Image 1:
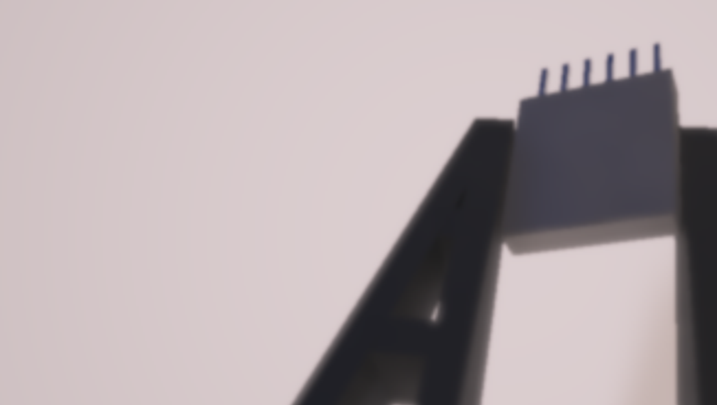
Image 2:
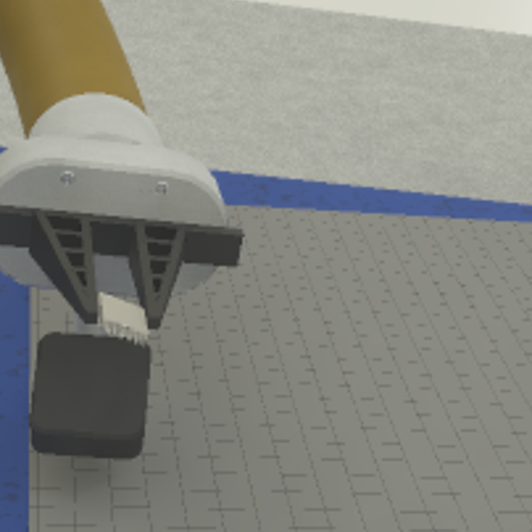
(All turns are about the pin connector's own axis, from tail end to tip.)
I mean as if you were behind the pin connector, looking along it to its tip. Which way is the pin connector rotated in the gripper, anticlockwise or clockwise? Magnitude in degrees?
Anticlockwise, 17.9°

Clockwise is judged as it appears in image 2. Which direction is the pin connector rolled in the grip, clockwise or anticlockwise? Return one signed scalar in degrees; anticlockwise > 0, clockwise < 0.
-17.9

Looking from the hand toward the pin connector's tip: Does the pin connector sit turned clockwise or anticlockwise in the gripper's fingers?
Anticlockwise

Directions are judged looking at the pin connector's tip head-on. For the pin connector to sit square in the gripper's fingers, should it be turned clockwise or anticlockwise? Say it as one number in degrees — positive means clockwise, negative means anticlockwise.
-17.9
